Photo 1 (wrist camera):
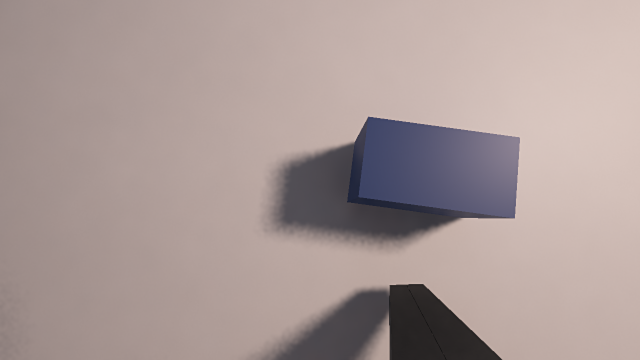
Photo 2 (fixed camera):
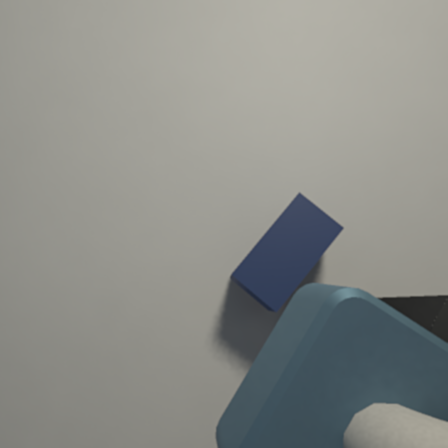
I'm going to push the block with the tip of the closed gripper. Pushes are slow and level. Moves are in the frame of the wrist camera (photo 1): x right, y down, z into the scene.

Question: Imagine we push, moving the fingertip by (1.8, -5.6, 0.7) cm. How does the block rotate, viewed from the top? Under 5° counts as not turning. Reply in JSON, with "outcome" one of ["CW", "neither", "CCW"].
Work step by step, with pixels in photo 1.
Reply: The push goes from (404, 291) to (444, 152).
In photo 1, it goes mostly up.
The center of mass is at (422, 174). Projected to the push's height, it's at (415, 176).
The push's line passes right of the center of mass.
Pushing up, right of the center of mass, turns it counterclockwise.
Answer: {"outcome": "CCW"}
